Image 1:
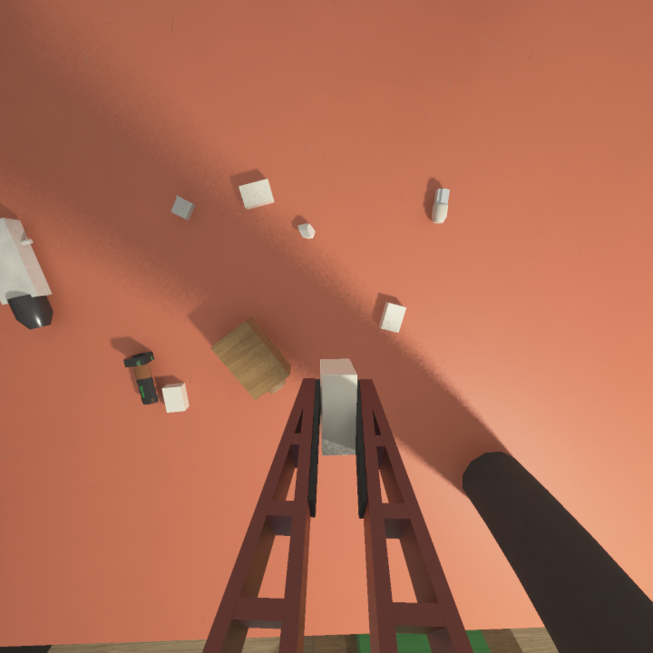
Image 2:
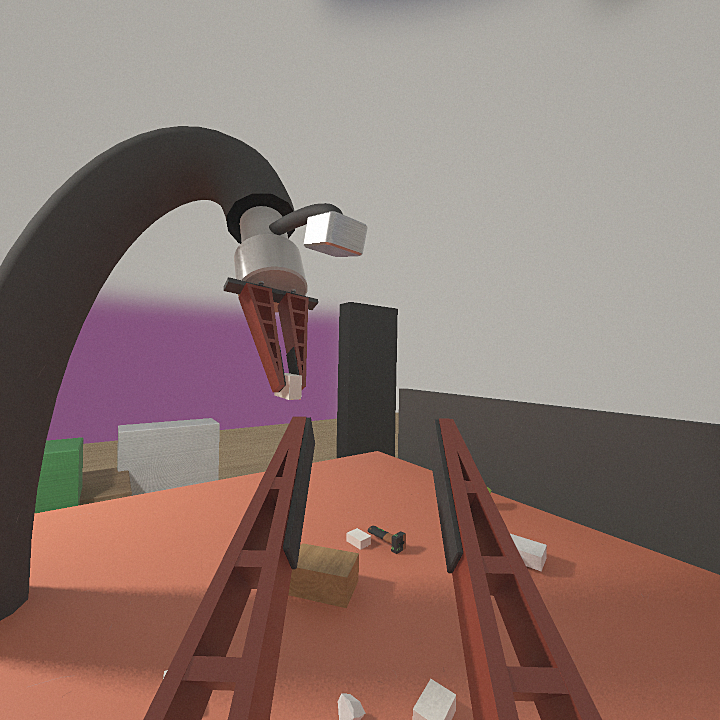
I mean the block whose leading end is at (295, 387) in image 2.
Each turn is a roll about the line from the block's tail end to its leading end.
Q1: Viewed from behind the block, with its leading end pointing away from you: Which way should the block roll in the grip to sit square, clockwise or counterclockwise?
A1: Counterclockwise
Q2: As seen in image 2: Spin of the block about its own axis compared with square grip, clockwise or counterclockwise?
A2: Counterclockwise
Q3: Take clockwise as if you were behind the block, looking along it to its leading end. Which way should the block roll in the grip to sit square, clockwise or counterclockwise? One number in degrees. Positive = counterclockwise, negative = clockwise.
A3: 4.8
